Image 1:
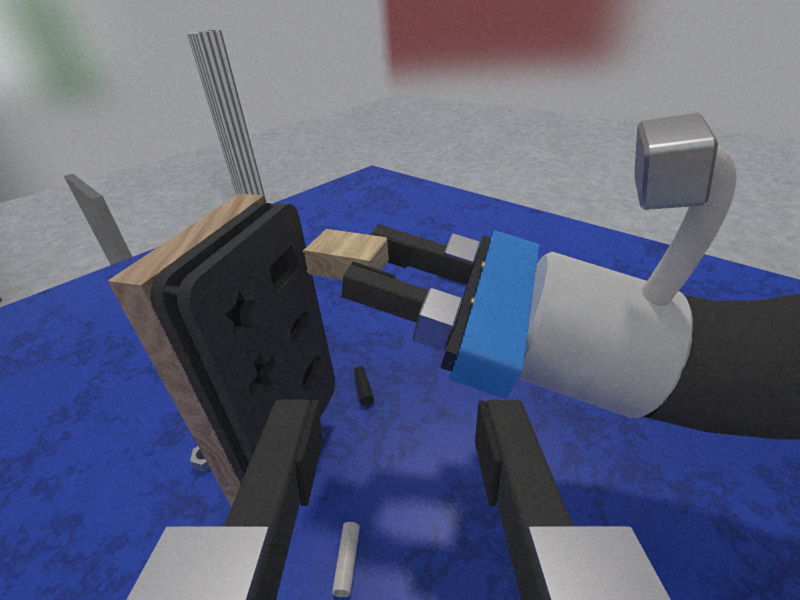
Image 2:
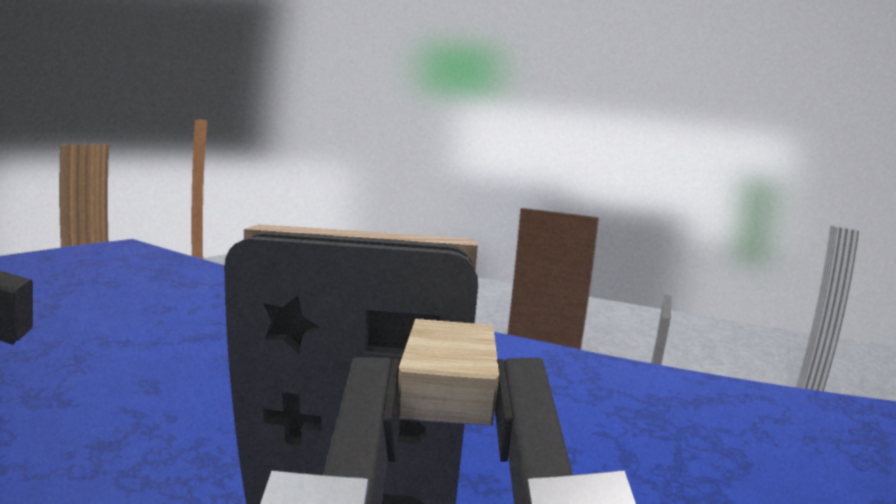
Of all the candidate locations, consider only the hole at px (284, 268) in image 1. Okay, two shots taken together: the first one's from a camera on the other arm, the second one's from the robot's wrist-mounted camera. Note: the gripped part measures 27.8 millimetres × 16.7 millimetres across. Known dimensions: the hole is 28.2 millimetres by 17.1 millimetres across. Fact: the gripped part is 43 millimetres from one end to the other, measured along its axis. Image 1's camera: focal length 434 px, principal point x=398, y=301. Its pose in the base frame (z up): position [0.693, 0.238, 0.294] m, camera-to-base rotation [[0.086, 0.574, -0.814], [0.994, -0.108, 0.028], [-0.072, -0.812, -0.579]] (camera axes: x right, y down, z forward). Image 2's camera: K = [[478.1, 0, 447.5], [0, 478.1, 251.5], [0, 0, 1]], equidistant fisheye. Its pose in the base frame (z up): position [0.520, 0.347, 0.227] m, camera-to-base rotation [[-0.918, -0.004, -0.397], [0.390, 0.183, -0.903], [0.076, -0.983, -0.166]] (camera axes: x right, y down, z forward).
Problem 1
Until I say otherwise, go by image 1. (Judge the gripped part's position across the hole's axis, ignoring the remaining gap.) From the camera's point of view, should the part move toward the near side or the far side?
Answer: Toward the near side.
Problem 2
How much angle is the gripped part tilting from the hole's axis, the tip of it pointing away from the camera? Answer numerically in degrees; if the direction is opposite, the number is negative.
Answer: +2
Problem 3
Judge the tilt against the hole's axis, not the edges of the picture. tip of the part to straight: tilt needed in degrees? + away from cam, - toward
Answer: -2°
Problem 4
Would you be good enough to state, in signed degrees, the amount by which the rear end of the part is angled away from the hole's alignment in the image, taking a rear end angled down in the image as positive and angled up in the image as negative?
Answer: +3°
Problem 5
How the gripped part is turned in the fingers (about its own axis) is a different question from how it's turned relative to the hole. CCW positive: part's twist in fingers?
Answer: -4°
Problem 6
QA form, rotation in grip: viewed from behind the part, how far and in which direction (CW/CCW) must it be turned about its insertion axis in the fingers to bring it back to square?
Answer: 4° CCW
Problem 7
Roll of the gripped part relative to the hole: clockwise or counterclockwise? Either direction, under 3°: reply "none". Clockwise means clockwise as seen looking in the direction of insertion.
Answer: none
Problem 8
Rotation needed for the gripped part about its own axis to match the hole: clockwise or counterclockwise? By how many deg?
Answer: clockwise, 1°
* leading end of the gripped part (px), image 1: x=316, y=250
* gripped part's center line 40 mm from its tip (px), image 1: x=374, y=260
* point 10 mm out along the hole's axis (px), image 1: x=299, y=270
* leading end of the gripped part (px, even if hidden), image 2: x=452, y=342
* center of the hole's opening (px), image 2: x=401, y=334
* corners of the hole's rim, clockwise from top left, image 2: x=366, y=311, x=439, y=316, x=436, y=357, x=365, y=351
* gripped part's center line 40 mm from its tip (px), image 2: x=447, y=394
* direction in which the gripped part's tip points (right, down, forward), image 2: [0.05, -0.19, 0.98]
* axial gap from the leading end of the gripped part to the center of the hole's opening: 1.22 cm
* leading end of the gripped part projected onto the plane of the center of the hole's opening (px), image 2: x=451, y=331
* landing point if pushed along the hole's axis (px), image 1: x=298, y=249
